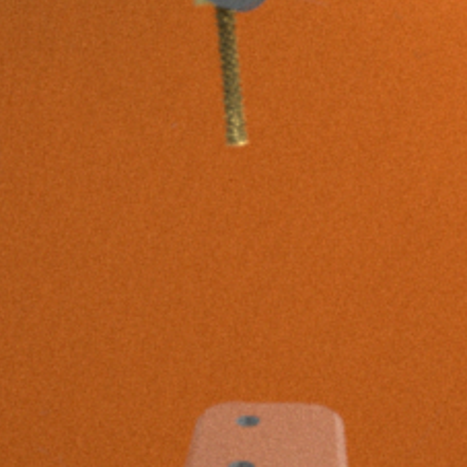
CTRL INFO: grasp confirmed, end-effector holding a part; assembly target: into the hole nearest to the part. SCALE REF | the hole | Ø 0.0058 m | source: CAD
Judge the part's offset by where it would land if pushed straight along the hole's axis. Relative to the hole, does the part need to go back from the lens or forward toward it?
Back from the lens, 3.1 mm.
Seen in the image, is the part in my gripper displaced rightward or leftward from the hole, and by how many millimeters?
Leftward, 1.7 mm
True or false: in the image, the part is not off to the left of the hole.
False
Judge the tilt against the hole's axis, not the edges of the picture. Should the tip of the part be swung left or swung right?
It should be swung left.
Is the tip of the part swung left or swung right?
It's swung right.
